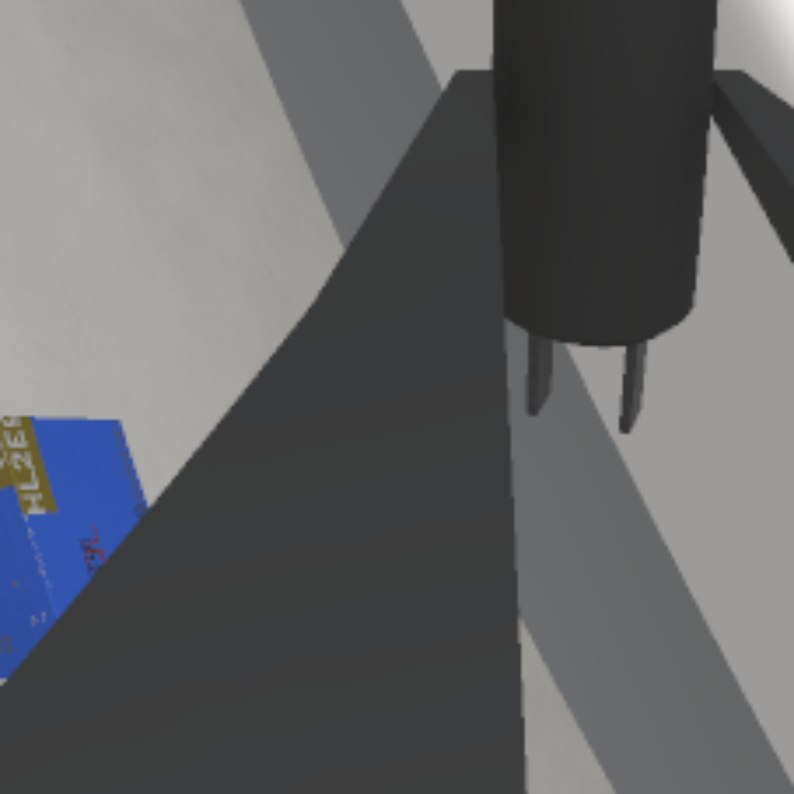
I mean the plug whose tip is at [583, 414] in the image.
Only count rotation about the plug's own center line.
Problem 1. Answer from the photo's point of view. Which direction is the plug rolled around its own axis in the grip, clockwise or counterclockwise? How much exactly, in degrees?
clockwise, 21 degrees
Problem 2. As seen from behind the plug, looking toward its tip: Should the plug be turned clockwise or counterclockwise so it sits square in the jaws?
counterclockwise
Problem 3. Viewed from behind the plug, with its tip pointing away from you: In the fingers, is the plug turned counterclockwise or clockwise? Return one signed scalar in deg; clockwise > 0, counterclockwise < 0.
21
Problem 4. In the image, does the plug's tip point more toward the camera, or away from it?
away
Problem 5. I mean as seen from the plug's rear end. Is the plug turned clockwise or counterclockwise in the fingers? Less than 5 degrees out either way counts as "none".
clockwise
